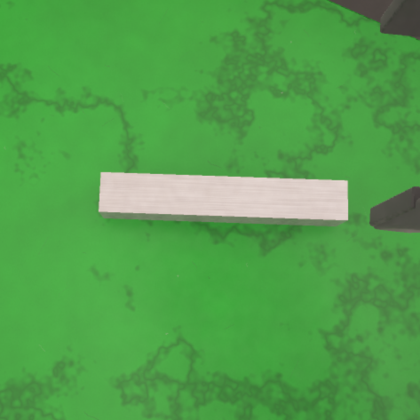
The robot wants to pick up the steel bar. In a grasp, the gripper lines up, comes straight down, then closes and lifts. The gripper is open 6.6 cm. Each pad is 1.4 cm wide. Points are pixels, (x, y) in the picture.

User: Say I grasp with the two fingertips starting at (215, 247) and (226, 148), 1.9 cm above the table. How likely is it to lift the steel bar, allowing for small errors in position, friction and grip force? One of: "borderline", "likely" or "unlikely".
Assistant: likely
